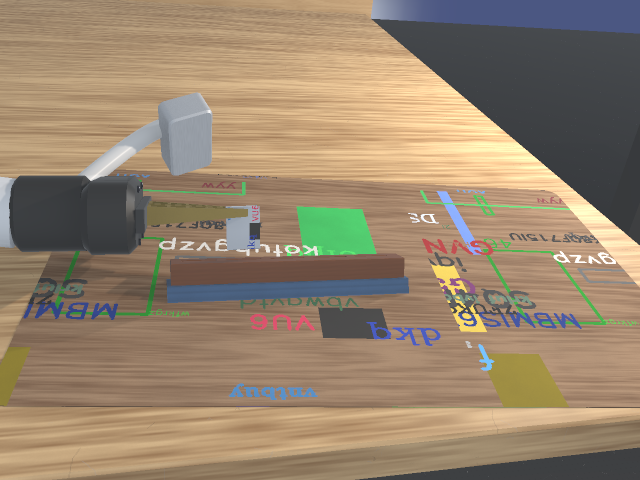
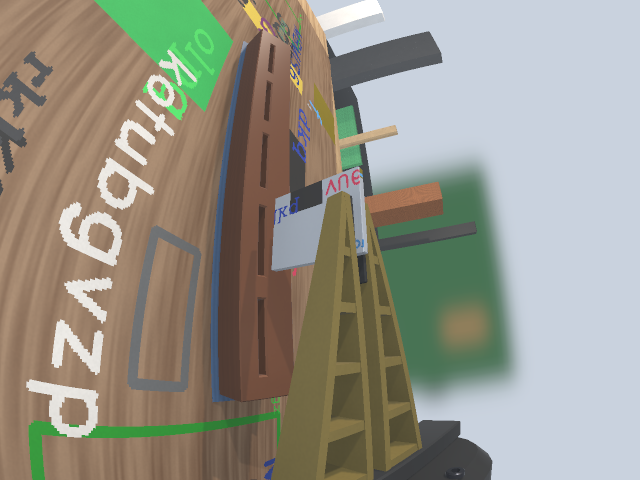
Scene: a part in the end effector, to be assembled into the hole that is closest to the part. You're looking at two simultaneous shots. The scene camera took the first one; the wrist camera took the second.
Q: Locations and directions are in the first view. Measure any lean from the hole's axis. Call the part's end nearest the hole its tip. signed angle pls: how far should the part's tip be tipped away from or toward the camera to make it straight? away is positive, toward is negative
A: -7°

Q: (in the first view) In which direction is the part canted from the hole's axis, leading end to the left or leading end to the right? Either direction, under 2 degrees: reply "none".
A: none

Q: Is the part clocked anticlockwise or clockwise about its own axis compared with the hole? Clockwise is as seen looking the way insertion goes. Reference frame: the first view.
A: clockwise
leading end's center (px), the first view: [243, 249]
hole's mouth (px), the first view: [243, 259]
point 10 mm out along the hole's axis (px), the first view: [243, 245]
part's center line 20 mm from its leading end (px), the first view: [243, 222]
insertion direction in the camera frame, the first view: [-0.01, 0.99, 0.15]
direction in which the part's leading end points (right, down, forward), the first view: [-0.01, 0.96, 0.28]
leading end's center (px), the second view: [275, 233]
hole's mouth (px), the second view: [262, 239]
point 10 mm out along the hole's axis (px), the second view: [280, 231]
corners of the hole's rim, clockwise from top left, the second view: [260, 205], [265, 207], [265, 275], [258, 274]
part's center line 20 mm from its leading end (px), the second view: [325, 218]
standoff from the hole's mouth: 7.4 mm
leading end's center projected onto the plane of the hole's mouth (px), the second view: [262, 239]
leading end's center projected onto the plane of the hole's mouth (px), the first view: [243, 259]
